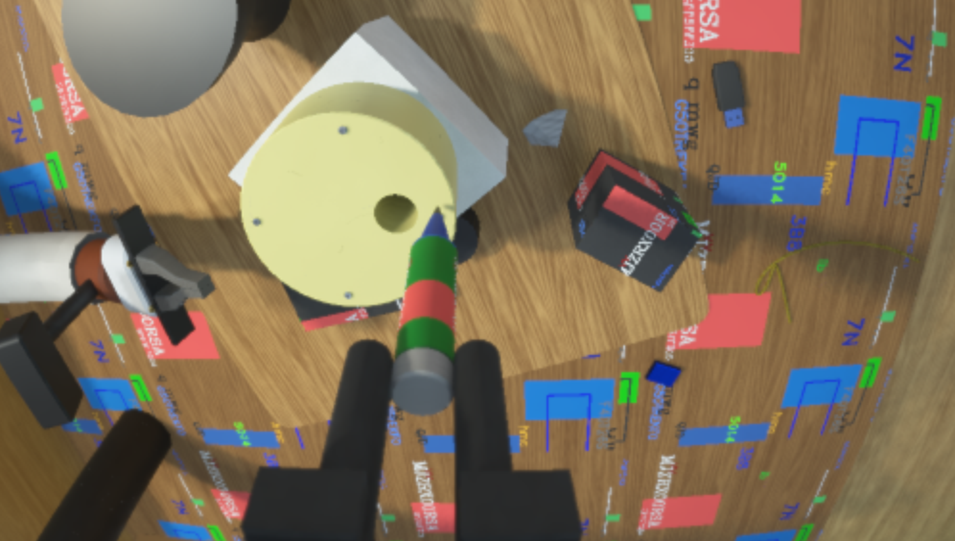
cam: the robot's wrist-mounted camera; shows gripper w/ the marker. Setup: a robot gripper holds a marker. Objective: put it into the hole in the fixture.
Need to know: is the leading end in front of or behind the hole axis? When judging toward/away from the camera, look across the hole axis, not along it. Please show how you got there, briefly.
Leading end at [437, 208], hole at [395, 214]
Gap along the axis ≈ 3.5 mm
Pushed straight in, it lands at [438, 204]
Its miss has a component of 15.7 px toward the viewer
Scale that way ≈ 1.96 px/mm
Offset = 15.7 / 1.96 = 8.0 mm
Final answer: In front

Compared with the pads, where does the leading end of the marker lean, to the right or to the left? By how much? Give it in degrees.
Right, 1°
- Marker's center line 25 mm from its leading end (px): [435, 236]
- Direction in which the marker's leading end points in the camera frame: [0.02, -0.59, 0.80]
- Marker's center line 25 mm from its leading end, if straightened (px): [435, 236]
